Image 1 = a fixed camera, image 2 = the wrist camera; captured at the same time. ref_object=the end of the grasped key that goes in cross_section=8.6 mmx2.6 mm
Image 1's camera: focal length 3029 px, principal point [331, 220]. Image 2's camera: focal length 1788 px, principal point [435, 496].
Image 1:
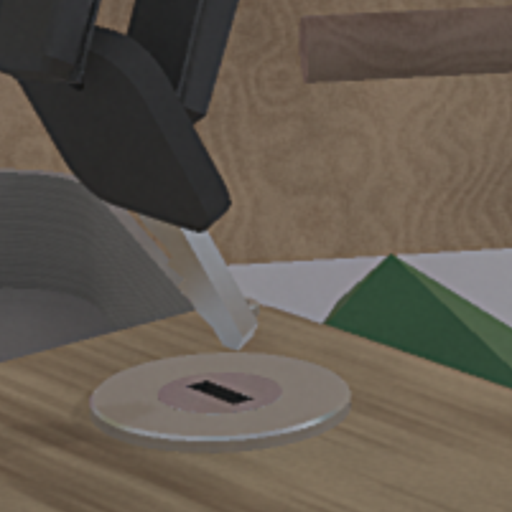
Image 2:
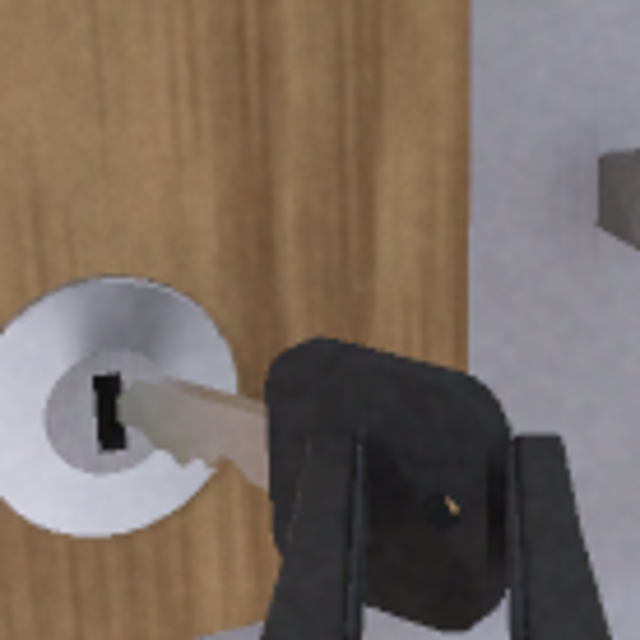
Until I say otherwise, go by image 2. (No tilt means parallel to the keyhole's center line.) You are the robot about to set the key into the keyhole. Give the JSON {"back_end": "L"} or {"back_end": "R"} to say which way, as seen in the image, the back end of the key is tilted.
{"back_end": "R"}
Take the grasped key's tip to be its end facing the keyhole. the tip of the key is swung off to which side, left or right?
left
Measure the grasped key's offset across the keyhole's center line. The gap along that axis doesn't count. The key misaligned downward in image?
No
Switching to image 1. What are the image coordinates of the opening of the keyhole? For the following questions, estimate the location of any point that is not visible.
[220, 392]
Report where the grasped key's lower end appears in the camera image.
[237, 340]
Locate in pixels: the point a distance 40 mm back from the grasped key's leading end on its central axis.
[87, 74]
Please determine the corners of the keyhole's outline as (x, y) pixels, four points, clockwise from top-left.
[185, 386], [206, 380], [255, 399], [233, 405]
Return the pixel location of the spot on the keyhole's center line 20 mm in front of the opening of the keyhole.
[214, 228]
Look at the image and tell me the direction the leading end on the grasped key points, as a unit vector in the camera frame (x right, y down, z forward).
[0.39, 0.74, 0.54]
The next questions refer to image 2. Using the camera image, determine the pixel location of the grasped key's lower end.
[126, 407]
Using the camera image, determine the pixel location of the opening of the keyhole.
[110, 413]
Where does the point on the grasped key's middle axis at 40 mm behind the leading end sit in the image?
[441, 502]
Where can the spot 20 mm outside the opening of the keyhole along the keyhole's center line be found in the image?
[169, 484]
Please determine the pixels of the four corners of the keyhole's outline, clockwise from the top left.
[92, 376], [120, 371], [127, 448], [99, 453]
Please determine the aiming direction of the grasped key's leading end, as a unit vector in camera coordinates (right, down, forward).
[-0.83, -0.25, 0.51]
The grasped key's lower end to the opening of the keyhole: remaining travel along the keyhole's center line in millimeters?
7.3 mm
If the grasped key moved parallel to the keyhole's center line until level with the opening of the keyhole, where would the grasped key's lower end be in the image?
[106, 383]
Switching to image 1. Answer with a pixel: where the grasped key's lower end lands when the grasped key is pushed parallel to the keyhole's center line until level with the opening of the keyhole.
[239, 399]
